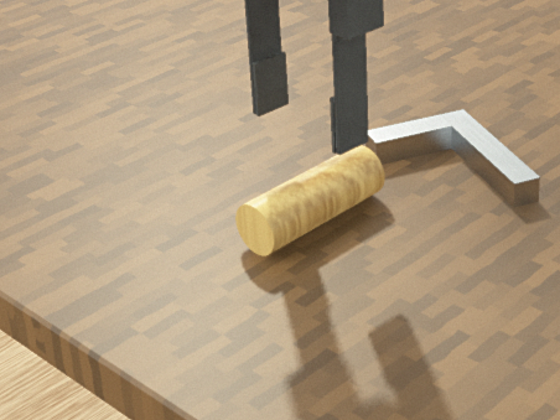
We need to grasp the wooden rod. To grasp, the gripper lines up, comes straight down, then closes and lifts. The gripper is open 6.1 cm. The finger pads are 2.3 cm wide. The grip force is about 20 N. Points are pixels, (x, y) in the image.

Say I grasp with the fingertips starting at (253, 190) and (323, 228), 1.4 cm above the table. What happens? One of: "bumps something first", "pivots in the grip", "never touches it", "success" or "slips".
success
